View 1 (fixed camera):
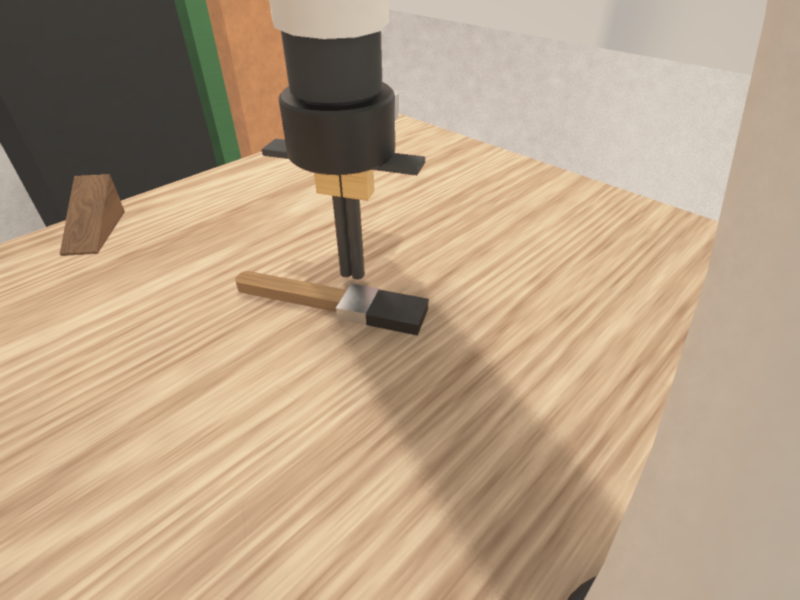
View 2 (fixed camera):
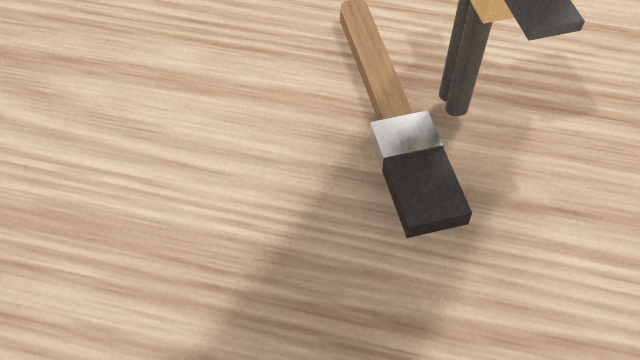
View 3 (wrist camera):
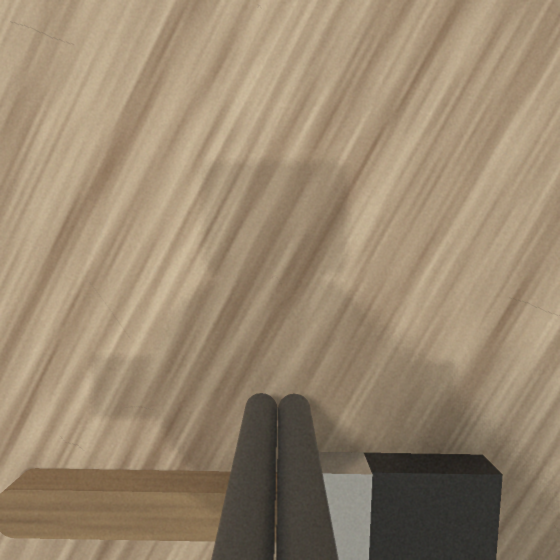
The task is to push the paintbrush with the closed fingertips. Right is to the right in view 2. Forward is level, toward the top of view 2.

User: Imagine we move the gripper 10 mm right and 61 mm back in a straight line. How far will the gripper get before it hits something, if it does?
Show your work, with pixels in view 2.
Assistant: Path of the gripper's tip: (453, 102) to (484, 186)
Height above the table: 7 mm to 7 mm
Nothing is in the way.
Answer: All the way
